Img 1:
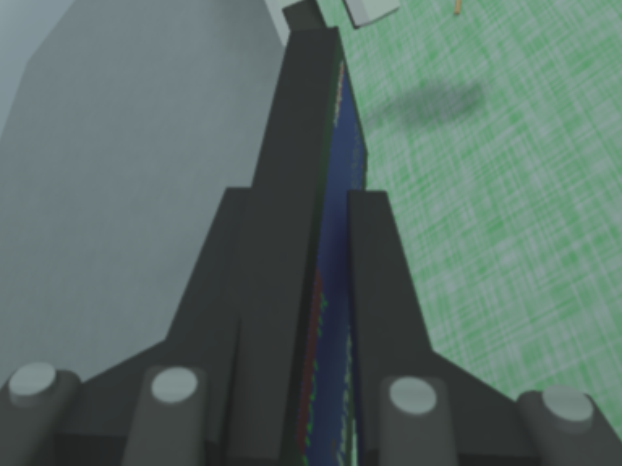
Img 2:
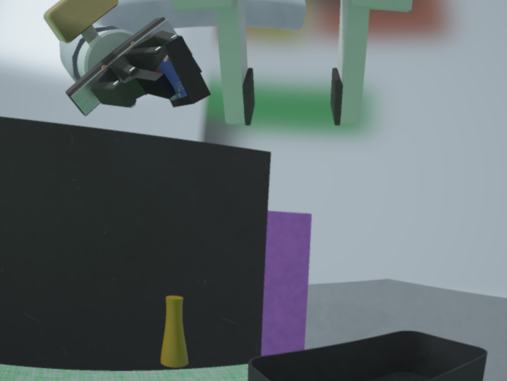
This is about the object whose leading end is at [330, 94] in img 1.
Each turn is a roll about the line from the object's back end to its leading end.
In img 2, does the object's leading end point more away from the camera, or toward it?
Toward
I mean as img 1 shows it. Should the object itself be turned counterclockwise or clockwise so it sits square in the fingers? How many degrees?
Clockwise, 12 degrees
